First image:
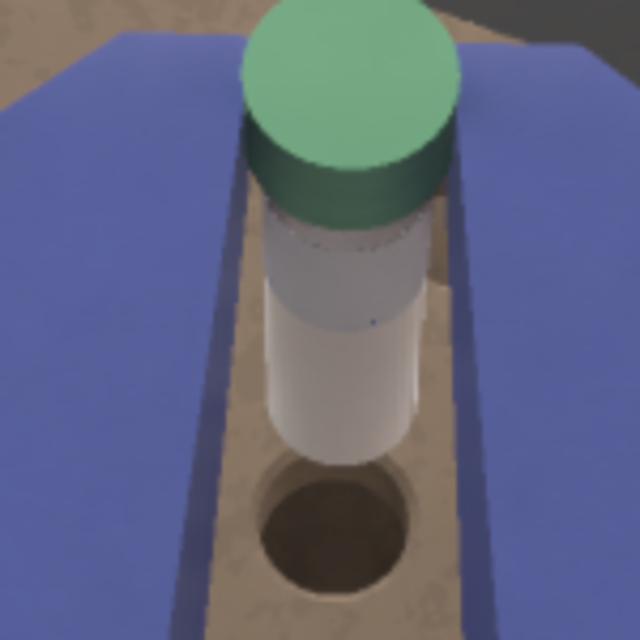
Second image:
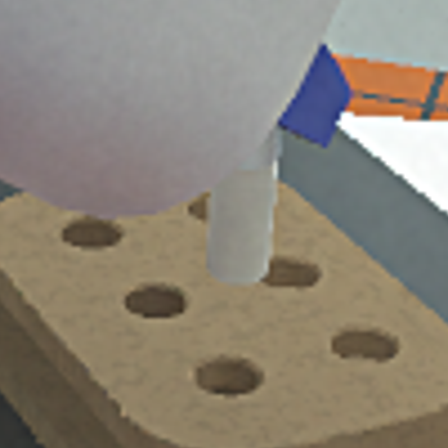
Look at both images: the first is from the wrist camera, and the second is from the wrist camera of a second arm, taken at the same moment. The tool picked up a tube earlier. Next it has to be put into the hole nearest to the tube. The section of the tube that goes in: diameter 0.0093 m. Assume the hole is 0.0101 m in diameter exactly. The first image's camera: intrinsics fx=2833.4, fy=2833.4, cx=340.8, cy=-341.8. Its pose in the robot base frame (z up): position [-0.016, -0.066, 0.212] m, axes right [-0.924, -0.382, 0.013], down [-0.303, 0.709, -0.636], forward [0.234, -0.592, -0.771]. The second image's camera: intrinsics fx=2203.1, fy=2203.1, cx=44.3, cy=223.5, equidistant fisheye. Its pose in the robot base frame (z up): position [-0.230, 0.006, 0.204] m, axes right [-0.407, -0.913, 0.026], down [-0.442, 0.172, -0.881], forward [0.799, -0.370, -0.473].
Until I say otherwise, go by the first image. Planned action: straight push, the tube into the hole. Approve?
Yes. It's lined up and straight, so push it straight in.
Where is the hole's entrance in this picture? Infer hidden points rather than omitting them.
(334, 517)
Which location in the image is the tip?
(341, 400)
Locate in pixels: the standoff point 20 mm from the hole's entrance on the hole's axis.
(337, 386)
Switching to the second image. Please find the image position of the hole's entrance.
(226, 375)
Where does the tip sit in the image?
(236, 270)
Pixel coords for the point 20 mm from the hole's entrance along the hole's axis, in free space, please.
(236, 258)
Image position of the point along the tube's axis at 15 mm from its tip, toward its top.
(243, 178)
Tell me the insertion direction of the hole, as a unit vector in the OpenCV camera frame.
[-0.03, 0.88, 0.47]
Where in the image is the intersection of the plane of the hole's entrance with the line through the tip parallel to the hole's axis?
(228, 375)
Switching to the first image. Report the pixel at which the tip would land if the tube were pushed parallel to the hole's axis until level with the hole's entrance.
(338, 518)
